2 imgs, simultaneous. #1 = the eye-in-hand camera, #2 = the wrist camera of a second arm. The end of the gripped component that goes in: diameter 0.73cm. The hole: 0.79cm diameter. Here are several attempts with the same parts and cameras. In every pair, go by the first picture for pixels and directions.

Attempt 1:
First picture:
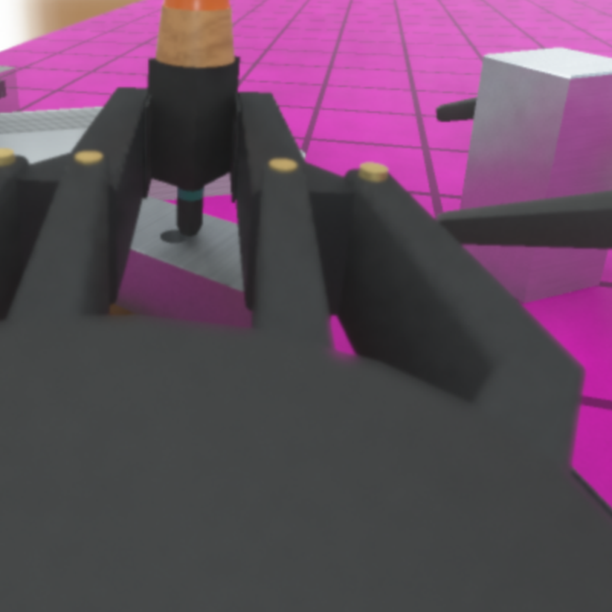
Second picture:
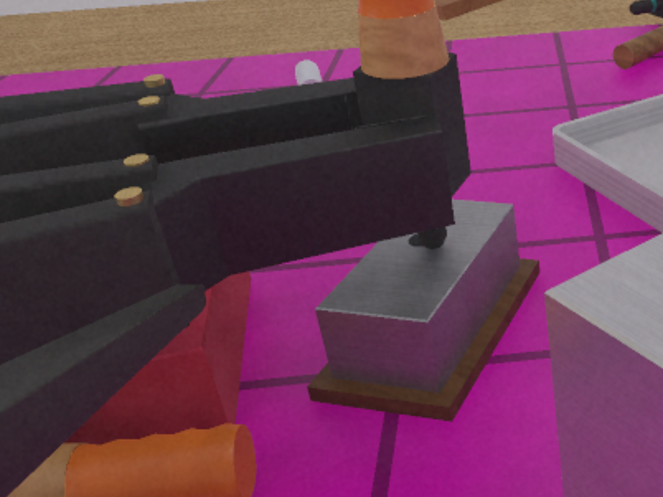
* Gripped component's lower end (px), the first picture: (189, 232)
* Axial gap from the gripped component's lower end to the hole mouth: 0.2 mm

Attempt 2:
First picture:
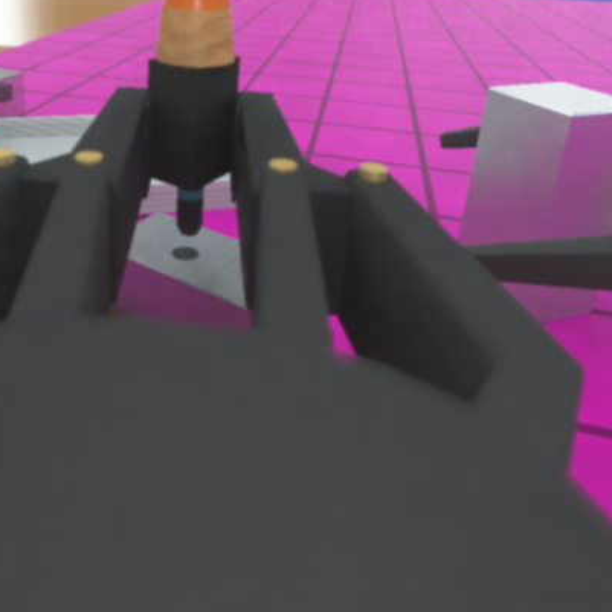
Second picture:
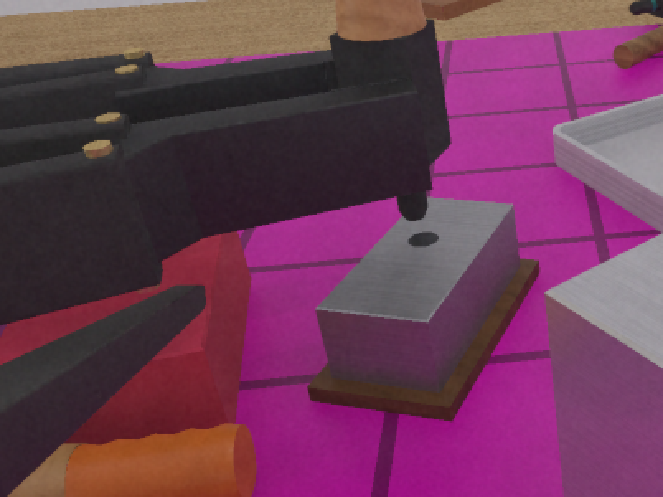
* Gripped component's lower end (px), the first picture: (189, 232)
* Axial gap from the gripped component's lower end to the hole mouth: 7.4 mm

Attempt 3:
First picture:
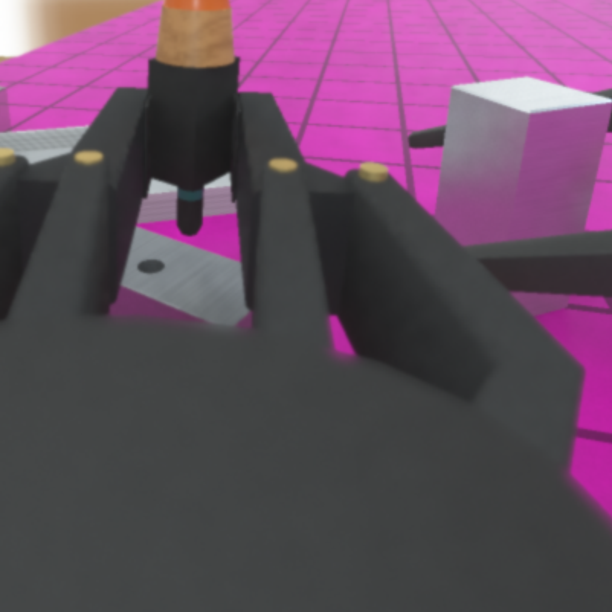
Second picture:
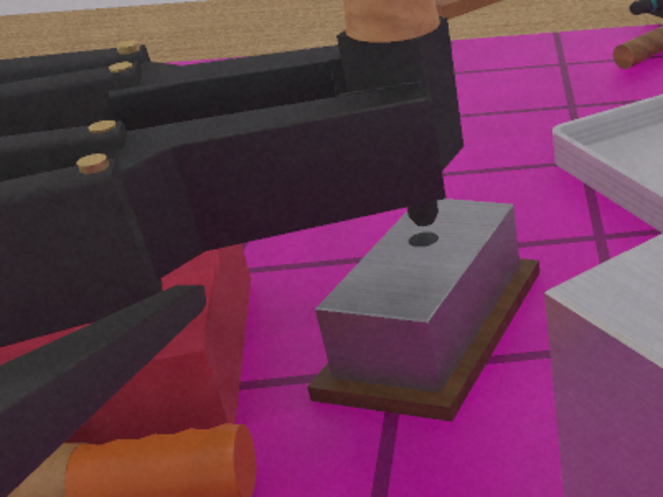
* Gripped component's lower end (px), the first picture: (189, 232)
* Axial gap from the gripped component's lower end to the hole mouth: 10.8 mm
